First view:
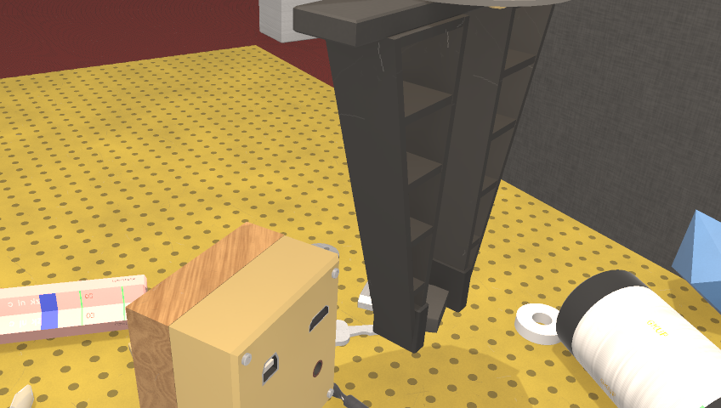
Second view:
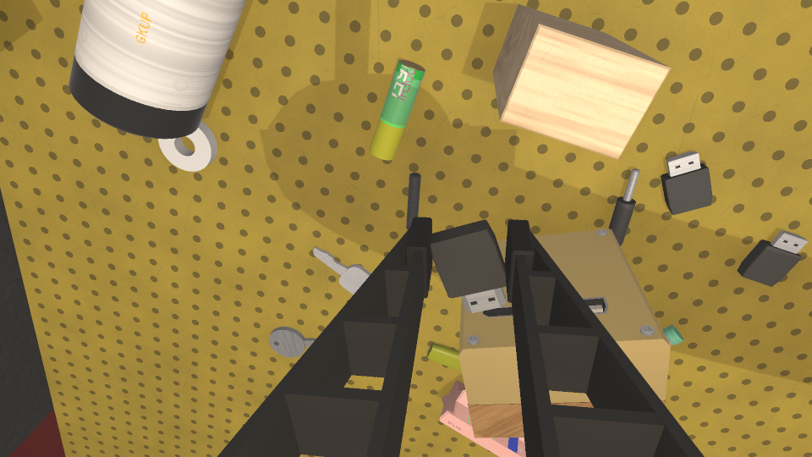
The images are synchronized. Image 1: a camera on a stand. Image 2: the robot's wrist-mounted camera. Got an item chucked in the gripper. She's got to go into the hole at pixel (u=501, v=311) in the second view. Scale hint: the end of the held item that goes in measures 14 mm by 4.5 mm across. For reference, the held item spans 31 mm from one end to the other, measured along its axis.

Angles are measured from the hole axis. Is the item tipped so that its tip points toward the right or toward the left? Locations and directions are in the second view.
Its tip points toward the right.

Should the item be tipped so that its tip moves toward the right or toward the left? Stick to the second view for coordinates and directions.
Its tip should move toward the left.

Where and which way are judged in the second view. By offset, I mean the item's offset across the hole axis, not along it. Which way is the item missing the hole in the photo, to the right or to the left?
It's missing it to the left.

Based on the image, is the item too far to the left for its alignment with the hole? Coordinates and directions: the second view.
Yes

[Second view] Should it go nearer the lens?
No

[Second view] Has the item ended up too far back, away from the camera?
No

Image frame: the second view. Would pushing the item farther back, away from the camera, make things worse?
No
